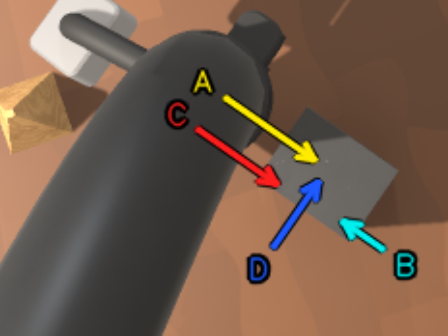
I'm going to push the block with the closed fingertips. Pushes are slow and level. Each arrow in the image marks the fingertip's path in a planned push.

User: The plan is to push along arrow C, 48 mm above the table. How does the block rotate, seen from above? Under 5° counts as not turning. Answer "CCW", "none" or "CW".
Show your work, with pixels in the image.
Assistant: The push goes from (198, 129) to (276, 183).
In the image, it goes mostly right.
The center of mass is at (327, 171).
The push's line passes below the center of mass.
Pushing right, below the center of mass, turns it counterclockwise.
Answer: CCW
